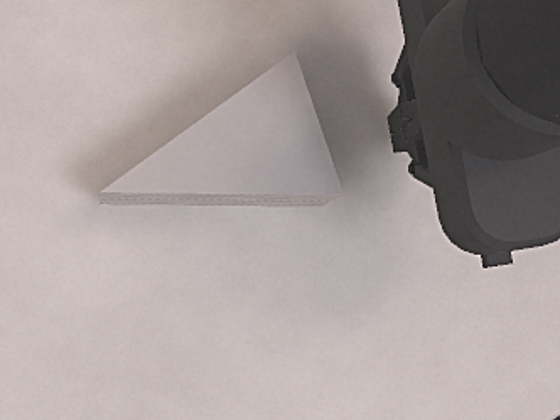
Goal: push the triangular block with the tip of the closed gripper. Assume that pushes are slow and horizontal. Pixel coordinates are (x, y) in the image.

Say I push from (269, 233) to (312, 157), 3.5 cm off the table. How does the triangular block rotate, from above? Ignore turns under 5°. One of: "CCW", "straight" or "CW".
CCW
